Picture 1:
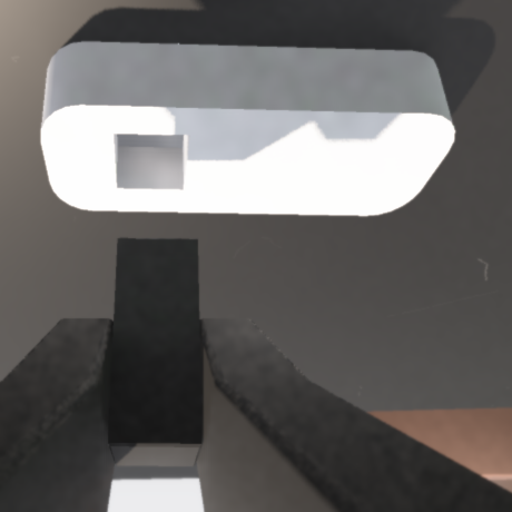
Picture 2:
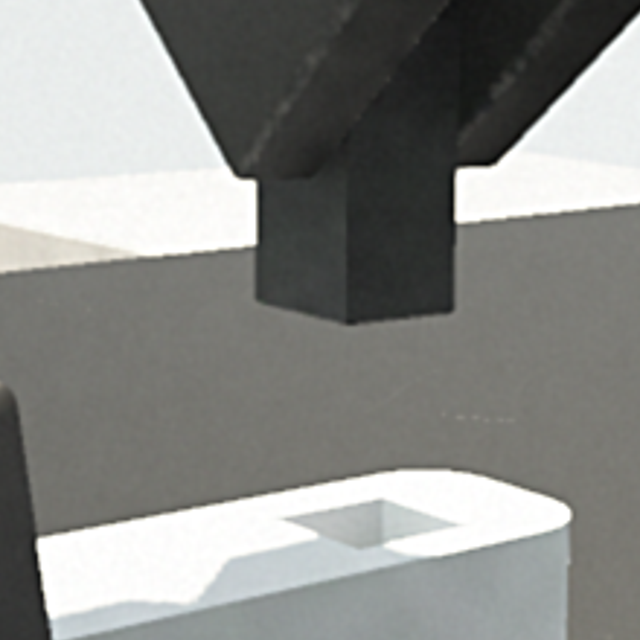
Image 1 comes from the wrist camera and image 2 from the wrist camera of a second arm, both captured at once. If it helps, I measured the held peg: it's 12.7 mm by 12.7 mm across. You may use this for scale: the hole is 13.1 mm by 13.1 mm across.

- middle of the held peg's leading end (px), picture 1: (157, 260)
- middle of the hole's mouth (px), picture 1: (150, 163)
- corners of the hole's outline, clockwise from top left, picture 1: (113, 133), (190, 135), (183, 190), (116, 188)
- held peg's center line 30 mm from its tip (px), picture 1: (155, 431)
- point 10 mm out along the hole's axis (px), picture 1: (150, 208)
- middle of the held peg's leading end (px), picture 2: (355, 309)
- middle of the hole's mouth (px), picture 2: (371, 521)
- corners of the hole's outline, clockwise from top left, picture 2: (272, 517), (382, 496), (469, 525), (359, 550)
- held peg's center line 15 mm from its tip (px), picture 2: (356, 142)
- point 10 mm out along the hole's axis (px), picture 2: (370, 419)
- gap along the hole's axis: 20 mm
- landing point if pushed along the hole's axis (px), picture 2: (357, 522)
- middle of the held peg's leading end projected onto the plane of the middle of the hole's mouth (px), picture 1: (157, 166)
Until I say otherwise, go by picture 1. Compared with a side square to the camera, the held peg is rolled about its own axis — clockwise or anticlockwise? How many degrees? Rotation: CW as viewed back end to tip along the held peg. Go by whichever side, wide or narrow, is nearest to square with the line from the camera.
0°
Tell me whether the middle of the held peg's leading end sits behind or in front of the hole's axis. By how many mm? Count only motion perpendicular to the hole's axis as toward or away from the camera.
behind, 1 mm
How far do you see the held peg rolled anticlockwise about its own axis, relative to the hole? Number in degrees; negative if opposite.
2
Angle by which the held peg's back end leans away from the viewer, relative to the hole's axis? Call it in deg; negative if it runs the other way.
0
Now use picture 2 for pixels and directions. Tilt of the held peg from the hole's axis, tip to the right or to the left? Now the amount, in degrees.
left, 1°
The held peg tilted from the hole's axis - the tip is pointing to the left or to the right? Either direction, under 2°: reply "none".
none
